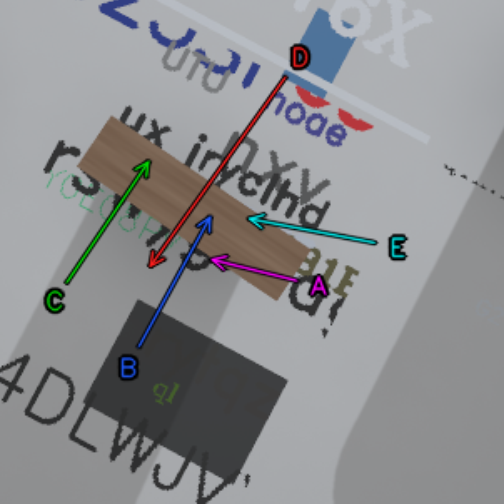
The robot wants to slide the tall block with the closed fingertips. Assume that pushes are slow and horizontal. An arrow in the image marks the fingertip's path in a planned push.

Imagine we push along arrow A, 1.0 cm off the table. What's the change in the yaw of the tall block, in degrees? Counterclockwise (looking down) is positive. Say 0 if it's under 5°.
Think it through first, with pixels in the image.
The push goes from [296, 280] to [212, 259].
In the image, it goes mostly left.
The center of mass is at [186, 207].
The push's line passes below the center of mass.
Pushing left, below the center of mass, turns it clockwise.
Answer: -18
